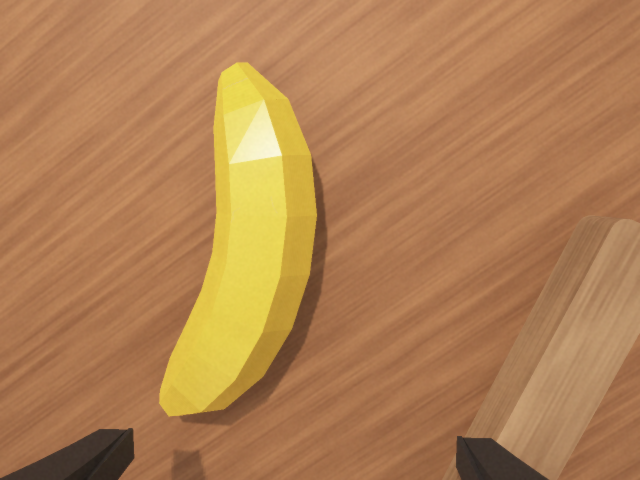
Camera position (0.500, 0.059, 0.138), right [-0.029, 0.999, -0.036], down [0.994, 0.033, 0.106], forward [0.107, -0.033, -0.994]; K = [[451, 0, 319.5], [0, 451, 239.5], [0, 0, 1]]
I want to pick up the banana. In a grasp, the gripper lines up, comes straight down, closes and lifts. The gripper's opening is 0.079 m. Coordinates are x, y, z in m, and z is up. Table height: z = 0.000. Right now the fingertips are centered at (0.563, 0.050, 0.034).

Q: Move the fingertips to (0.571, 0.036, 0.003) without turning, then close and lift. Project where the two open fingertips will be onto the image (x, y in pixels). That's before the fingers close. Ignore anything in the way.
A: (134, 413) and (383, 418)

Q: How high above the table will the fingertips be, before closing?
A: 0.003 m

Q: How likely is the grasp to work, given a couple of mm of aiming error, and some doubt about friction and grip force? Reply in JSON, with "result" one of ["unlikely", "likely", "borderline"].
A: {"result": "unlikely"}
